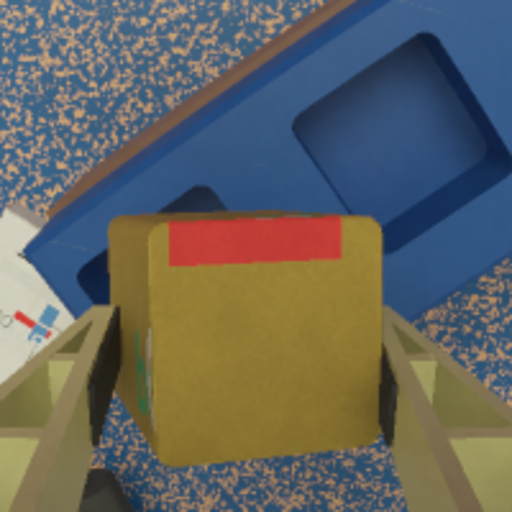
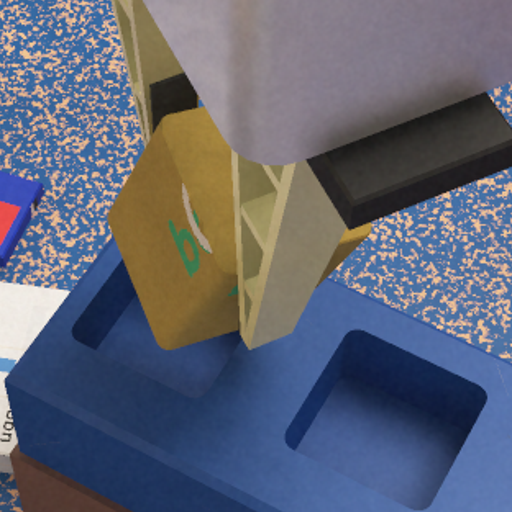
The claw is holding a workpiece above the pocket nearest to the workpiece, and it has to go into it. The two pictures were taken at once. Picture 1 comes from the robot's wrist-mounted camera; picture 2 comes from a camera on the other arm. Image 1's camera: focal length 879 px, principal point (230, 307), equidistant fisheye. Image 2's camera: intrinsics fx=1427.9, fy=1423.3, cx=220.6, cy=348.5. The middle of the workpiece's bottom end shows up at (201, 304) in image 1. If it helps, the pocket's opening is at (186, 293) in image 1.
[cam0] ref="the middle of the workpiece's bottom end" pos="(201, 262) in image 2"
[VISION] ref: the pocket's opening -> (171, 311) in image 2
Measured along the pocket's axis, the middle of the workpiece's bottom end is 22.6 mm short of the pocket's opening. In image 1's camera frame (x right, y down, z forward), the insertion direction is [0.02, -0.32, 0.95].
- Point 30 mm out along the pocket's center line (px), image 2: (169, 235)
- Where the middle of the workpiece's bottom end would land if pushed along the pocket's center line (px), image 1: (207, 269)

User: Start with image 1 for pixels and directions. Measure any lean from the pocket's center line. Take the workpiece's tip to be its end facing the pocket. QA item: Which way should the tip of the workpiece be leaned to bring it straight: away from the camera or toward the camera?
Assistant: The tip should be leaned 14.6° toward the camera.

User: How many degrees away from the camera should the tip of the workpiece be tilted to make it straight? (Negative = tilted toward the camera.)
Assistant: -14.6°
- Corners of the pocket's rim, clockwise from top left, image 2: (145, 227), (275, 288), (199, 402), (65, 335)
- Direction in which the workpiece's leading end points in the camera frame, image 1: [-0.26, -0.12, 0.96]
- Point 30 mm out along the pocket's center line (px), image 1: (174, 346)
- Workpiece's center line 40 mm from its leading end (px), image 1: (268, 338)

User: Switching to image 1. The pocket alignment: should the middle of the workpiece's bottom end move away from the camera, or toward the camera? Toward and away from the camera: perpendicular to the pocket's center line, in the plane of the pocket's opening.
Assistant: Away
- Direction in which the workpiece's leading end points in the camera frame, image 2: [-0.31, 0.34, 0.89]

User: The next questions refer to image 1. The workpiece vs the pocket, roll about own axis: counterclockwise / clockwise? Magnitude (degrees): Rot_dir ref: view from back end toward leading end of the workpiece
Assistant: Clockwise, 35.6 degrees

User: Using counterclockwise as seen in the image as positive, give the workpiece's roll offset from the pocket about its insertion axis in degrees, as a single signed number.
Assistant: -35.6

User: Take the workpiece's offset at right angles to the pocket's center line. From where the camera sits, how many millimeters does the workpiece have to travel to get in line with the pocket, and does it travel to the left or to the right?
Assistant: 3.3 mm, to the left

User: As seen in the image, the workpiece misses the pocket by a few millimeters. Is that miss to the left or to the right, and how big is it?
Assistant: To the right, 3.3 mm
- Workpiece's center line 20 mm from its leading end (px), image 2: (231, 223)
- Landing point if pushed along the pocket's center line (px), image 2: (201, 318)

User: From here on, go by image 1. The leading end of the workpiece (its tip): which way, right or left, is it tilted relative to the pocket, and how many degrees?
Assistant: Left, 13.9°

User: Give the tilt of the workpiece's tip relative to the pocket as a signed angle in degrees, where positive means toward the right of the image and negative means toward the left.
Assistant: -13.9°

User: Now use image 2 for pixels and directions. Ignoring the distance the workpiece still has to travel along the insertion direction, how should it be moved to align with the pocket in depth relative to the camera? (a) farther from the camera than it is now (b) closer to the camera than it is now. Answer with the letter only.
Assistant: a

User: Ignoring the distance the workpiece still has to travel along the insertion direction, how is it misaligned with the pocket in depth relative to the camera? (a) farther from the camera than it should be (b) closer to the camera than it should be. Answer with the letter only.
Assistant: b

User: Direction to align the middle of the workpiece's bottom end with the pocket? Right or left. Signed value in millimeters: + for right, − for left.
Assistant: -6.7

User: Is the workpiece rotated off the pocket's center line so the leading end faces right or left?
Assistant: Left

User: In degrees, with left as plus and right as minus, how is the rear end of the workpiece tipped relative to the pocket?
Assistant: -16.9°
